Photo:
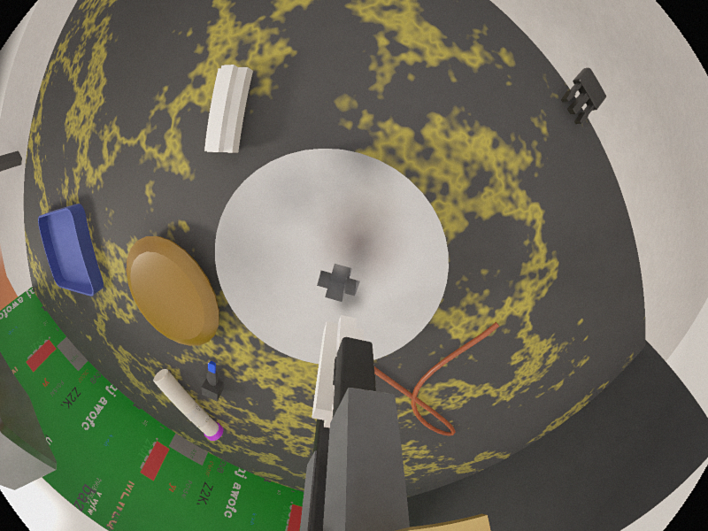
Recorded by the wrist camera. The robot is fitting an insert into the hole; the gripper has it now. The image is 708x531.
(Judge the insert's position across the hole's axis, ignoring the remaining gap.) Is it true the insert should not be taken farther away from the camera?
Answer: Yes

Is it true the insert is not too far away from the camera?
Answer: No

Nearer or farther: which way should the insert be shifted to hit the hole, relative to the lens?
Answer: Nearer

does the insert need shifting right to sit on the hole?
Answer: no

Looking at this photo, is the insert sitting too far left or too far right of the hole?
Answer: It's sitting too far right.

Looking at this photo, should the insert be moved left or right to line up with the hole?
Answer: It should be moved left.
